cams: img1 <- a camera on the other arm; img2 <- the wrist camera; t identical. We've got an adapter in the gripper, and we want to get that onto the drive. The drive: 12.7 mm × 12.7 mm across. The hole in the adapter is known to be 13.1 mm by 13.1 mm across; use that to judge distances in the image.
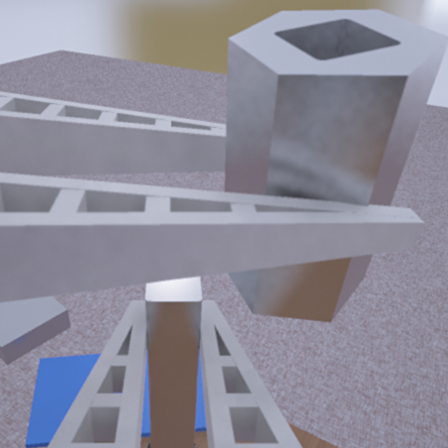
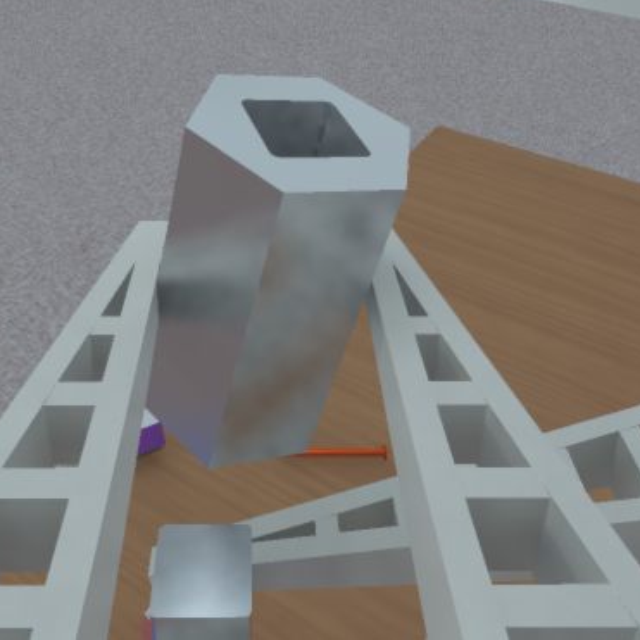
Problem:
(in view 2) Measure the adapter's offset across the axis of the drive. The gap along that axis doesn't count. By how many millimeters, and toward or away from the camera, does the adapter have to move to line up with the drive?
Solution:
25.6 mm toward the camera.
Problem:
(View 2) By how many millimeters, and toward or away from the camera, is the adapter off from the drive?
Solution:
25.6 mm away from the camera.
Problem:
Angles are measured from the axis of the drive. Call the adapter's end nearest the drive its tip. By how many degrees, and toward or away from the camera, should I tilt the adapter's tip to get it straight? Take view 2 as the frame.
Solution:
5 degrees, toward the camera.
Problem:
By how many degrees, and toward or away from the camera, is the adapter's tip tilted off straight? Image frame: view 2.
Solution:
5 degrees, away from the camera.
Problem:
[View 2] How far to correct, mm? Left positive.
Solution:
5.0 mm
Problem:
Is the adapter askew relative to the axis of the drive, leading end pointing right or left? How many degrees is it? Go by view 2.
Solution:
11° left
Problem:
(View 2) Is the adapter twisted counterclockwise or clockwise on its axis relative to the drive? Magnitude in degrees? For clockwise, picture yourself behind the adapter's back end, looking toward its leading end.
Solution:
19° counterclockwise
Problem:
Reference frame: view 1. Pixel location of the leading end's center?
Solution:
[291, 272]
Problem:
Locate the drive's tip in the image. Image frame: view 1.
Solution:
[173, 284]
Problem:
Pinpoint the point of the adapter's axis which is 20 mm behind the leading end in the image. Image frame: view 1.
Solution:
[304, 198]
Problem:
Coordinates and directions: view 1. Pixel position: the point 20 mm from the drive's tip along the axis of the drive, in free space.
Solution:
[174, 206]
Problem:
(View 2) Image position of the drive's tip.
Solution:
[203, 568]
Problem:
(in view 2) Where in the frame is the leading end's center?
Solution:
[232, 389]
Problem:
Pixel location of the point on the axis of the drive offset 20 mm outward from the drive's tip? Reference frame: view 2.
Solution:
[197, 462]
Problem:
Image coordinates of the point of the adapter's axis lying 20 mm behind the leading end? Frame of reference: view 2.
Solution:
[258, 295]
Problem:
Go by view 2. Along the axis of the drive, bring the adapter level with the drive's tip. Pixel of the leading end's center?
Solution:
[232, 414]
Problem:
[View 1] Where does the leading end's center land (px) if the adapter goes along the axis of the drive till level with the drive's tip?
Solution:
[287, 292]
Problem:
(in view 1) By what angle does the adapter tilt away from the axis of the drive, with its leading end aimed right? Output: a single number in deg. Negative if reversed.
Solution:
2
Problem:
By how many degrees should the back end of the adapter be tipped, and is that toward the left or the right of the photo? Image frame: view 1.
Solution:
2°, toward the right.
